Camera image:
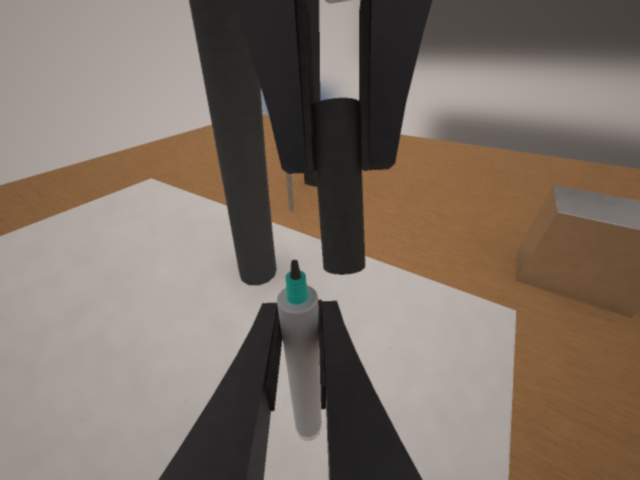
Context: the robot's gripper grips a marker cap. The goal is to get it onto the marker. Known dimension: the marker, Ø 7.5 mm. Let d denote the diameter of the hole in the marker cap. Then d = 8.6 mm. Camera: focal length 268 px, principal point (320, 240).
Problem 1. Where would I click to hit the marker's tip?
(294, 261)
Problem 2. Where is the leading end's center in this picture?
(344, 267)
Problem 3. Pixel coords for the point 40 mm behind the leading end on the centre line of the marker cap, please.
(335, 108)
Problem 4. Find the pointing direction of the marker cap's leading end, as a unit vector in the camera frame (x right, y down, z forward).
[0.07, 0.97, 0.22]
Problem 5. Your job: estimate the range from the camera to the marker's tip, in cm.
8.5 cm
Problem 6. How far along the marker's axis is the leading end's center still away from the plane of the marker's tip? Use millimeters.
5.8 mm
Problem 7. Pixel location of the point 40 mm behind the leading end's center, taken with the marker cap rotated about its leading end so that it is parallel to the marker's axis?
(351, 103)
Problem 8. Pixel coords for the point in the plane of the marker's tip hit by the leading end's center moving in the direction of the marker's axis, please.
(343, 283)
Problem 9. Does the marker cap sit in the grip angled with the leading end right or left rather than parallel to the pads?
right
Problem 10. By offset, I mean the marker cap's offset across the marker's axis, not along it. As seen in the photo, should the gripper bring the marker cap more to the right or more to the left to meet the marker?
It should bring it more to the left.
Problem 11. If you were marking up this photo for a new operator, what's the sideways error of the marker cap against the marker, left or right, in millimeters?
Right, 14.5 mm
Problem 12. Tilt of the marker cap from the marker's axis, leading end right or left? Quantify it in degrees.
right, 3°
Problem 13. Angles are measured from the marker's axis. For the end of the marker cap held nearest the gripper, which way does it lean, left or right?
left
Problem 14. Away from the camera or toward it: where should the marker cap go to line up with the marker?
Away from it
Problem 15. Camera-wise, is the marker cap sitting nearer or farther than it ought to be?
nearer
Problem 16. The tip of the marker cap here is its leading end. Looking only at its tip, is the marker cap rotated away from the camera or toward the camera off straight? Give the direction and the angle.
Toward the camera, 21°
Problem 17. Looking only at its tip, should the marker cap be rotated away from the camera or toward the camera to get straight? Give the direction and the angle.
Away from the camera, 21°
